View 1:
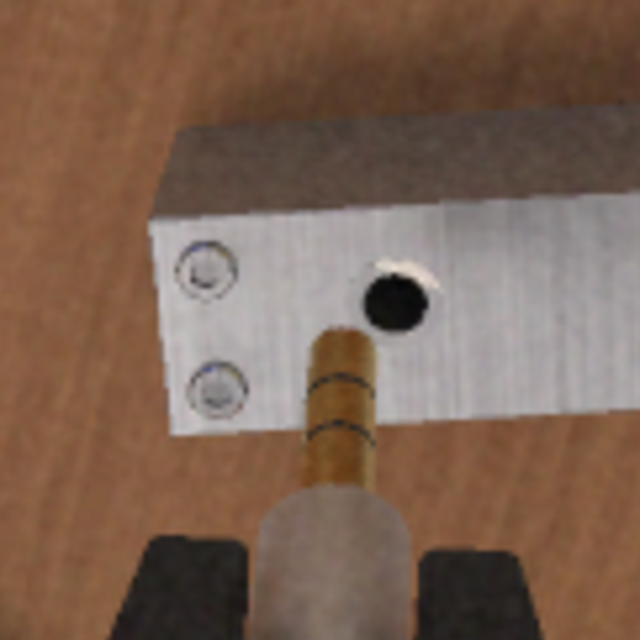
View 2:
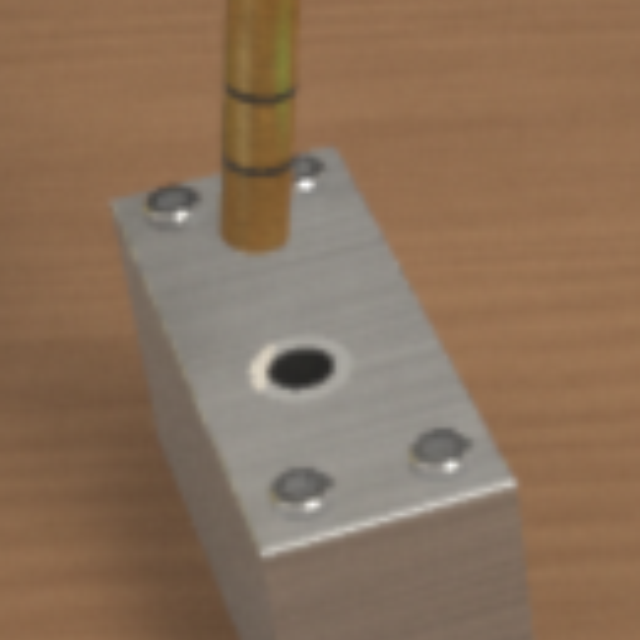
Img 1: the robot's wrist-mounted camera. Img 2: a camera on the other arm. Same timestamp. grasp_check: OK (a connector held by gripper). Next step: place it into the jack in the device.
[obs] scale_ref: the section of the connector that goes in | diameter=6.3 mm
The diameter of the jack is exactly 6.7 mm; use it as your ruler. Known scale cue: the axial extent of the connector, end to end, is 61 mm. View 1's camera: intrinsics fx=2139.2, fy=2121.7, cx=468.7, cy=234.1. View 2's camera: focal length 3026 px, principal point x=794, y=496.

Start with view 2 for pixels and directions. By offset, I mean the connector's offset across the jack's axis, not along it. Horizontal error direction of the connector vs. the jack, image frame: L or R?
L

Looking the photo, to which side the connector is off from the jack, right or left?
Left

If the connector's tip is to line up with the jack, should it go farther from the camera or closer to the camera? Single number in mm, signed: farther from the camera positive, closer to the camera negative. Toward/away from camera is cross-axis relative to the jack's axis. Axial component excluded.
5.1

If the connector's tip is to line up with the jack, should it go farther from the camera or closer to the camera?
Farther

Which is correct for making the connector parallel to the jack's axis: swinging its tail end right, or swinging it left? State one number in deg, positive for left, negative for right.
10
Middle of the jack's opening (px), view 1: x=395, y=304
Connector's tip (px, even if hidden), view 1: x=343, y=349
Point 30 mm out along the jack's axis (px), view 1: x=395, y=425
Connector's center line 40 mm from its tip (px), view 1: x=330, y=625
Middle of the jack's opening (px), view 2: x=301, y=368
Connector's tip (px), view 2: x=254, y=242
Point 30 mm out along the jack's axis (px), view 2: x=258, y=108
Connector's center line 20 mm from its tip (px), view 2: x=261, y=51
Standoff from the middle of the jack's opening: 19.2 mm
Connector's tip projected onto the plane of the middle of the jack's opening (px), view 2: x=282, y=405
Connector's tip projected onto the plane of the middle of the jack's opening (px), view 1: x=347, y=277

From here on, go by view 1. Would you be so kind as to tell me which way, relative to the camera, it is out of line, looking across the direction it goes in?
Toward the camera

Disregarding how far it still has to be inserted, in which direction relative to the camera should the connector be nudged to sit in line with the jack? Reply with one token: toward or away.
away
